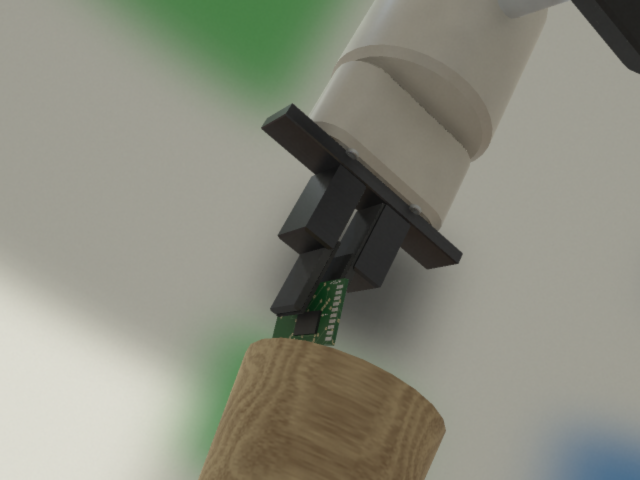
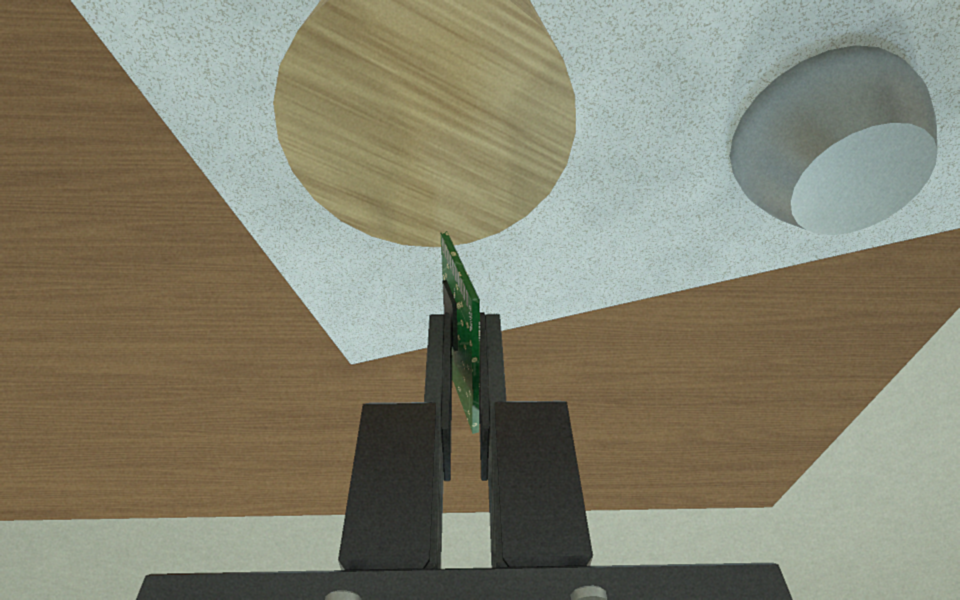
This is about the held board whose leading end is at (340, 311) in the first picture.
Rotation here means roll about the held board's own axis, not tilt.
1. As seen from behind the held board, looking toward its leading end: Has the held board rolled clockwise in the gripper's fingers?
yes

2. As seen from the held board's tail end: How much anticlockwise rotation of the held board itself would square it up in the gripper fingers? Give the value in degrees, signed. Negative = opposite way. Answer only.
+16.2

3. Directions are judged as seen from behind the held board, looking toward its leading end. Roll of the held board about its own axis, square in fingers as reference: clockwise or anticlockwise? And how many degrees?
16.2 deg clockwise

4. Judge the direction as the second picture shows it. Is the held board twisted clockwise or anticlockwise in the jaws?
anticlockwise
